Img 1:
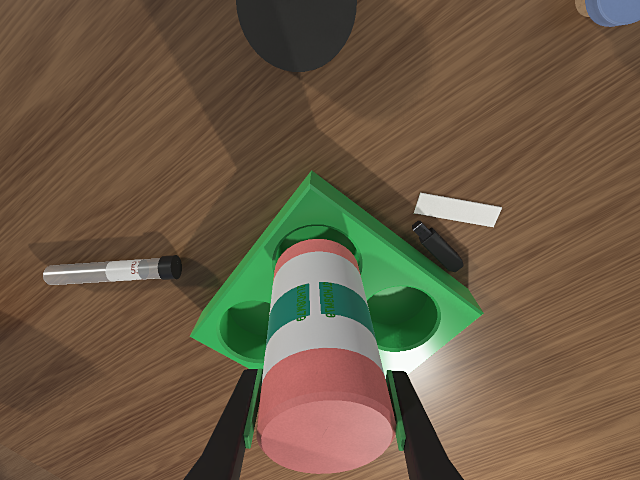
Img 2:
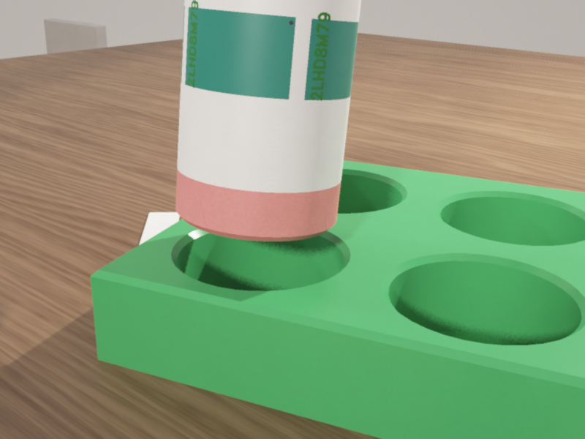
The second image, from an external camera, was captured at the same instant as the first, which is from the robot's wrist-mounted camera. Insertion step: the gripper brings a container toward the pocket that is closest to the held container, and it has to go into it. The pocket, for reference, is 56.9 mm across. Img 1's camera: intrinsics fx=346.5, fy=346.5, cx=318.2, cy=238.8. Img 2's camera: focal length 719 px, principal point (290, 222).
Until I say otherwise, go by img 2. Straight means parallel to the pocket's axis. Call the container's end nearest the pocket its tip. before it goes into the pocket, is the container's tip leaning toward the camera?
yes
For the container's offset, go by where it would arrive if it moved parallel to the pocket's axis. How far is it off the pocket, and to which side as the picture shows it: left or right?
1.8 mm to the left
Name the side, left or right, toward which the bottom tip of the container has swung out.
left
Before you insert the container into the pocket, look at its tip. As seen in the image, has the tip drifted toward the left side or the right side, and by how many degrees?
The left side, 4 degrees
